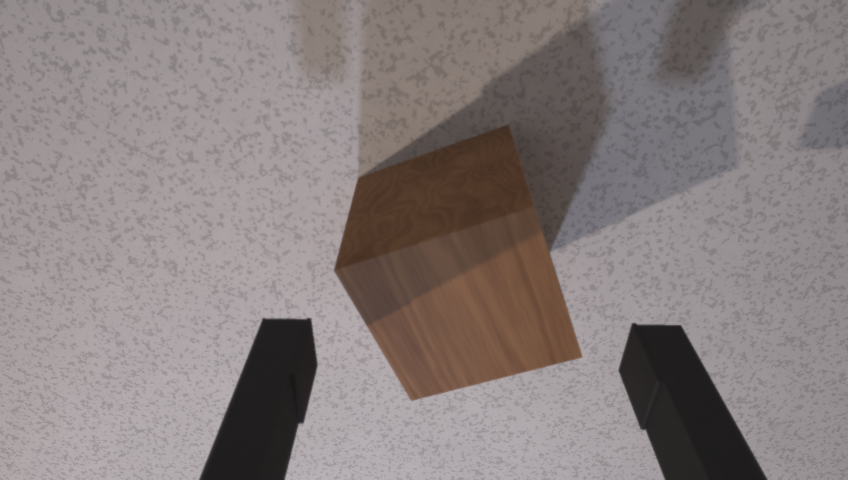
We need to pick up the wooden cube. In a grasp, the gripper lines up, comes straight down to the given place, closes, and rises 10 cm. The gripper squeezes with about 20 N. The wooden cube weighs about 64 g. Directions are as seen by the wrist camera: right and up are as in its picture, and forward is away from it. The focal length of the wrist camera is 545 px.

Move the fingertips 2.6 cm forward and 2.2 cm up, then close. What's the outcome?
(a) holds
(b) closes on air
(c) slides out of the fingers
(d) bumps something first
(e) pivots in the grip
a
